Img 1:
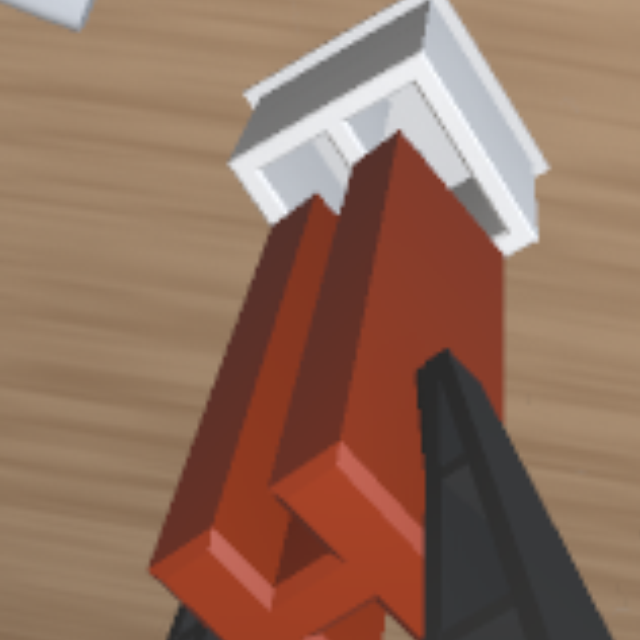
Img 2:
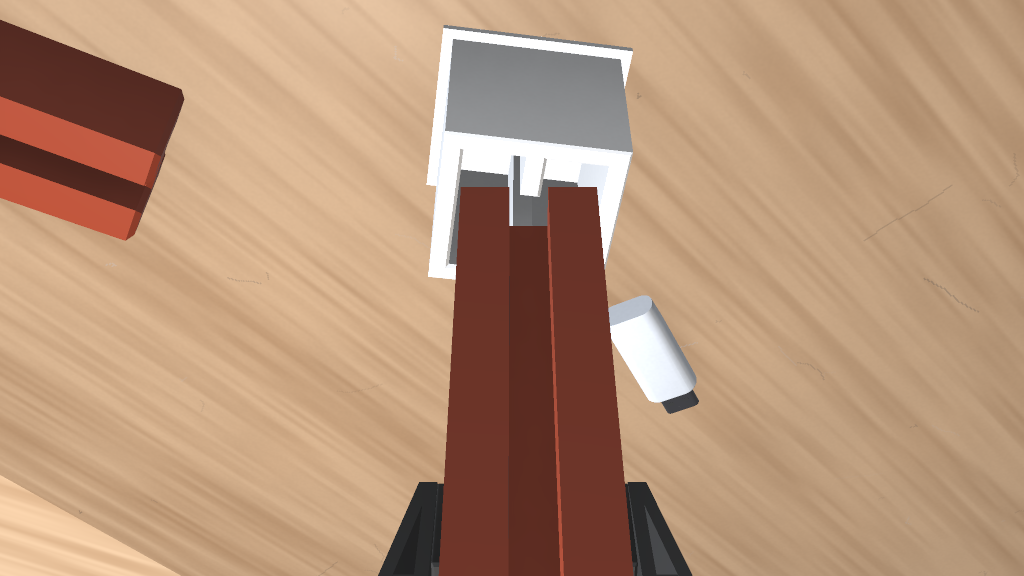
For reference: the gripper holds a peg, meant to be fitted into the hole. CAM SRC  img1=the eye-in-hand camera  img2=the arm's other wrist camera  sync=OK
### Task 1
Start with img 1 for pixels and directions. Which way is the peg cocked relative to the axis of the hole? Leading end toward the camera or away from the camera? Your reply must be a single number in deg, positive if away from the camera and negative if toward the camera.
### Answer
0

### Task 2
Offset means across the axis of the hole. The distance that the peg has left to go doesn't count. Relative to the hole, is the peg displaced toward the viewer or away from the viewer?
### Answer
Away from the viewer

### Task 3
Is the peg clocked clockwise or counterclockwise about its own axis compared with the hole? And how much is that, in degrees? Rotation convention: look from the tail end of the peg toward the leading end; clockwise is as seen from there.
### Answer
counterclockwise, 8°

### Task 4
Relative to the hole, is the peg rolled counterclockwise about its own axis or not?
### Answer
yes

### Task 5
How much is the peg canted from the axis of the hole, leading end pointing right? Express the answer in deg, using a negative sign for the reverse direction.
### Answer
0

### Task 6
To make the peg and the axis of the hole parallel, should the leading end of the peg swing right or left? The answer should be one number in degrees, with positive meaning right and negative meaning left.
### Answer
0

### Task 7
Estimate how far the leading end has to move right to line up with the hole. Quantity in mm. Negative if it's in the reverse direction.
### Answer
-1.5

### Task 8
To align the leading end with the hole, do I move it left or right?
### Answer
left
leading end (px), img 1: (388, 235)
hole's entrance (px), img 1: (383, 201)
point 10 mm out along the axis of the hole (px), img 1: (378, 228)
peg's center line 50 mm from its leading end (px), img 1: (356, 416)
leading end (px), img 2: (528, 236)
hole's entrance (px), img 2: (526, 218)
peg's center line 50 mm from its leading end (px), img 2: (531, 453)
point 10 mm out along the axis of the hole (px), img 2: (526, 253)
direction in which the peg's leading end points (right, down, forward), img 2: [0.00, -0.65, 0.76]
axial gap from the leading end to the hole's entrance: 8.1 mm
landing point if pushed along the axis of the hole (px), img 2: (527, 208)
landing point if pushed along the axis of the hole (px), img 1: (391, 214)

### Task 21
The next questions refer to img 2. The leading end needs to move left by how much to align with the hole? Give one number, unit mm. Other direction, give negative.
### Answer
0.3

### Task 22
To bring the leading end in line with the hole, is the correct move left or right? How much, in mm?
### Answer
left, 0.3 mm
